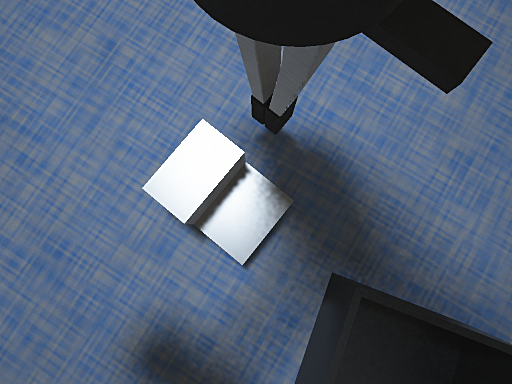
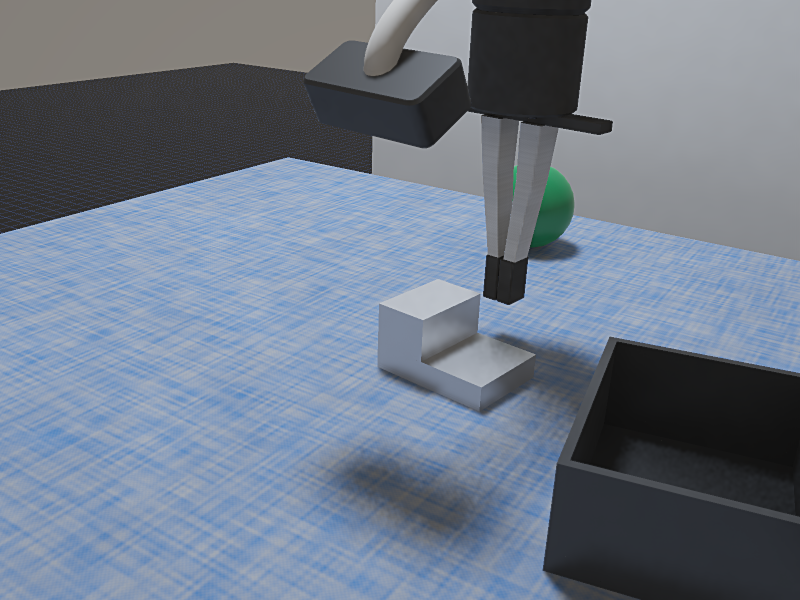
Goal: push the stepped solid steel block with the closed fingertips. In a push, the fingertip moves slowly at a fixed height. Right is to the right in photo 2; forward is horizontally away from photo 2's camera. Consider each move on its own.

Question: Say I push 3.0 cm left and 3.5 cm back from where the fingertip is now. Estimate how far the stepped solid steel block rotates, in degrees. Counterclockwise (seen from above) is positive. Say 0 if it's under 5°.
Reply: 0

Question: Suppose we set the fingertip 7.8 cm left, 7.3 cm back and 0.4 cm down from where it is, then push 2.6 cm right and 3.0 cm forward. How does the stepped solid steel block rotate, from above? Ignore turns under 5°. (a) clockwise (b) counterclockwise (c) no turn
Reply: a

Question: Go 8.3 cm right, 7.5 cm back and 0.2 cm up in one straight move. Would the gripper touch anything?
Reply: No

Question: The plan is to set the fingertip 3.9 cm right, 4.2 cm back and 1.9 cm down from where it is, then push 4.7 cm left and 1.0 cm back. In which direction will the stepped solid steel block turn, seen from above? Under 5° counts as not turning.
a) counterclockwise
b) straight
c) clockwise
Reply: c

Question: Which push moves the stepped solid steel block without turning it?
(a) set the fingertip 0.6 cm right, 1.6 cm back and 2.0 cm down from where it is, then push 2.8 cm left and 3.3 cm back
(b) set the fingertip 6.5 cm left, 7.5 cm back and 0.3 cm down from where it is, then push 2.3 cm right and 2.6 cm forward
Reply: (b)

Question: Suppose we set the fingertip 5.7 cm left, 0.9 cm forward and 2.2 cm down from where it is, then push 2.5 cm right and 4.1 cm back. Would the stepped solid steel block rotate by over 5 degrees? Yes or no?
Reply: Yes

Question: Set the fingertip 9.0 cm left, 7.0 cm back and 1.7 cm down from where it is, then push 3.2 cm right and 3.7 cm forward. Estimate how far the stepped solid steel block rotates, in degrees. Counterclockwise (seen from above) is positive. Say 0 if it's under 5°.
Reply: -25

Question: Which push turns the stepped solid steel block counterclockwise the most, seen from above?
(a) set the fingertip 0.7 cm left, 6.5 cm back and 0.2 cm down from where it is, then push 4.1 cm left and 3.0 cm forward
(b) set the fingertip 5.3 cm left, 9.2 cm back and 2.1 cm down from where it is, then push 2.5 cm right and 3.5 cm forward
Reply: (b)

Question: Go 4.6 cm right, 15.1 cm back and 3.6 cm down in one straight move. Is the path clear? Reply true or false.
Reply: false

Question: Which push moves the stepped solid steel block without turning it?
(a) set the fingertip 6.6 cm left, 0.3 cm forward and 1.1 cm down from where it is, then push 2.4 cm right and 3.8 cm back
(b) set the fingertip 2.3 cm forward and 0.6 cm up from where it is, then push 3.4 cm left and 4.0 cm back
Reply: (a)
